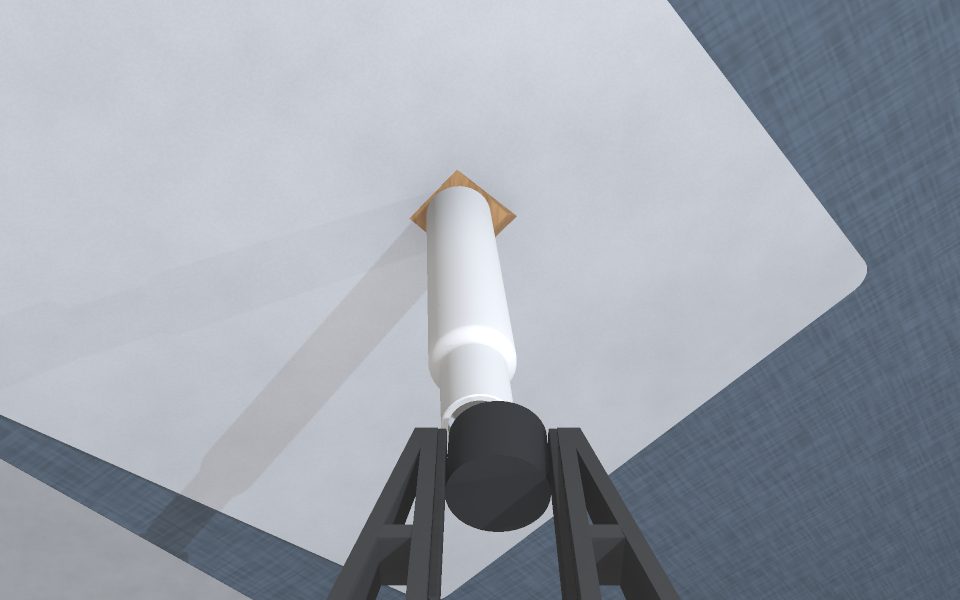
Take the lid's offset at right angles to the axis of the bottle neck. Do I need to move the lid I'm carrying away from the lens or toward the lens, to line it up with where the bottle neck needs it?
I need to move it away from the lens.
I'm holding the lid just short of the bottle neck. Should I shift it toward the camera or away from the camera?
I should shift it away from the camera.
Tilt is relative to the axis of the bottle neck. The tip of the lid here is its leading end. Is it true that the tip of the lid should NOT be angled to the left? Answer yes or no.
no
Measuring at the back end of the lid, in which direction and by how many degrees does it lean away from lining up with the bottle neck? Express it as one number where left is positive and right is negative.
+4.6°
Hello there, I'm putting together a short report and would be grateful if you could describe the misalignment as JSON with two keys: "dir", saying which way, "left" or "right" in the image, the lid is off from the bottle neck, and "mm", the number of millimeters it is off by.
{"dir": "right", "mm": 3.4}
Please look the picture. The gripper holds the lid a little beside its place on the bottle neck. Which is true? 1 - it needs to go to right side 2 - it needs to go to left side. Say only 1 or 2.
2
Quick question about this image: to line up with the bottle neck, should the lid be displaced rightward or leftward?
It should be displaced leftward.
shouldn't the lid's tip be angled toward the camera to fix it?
no
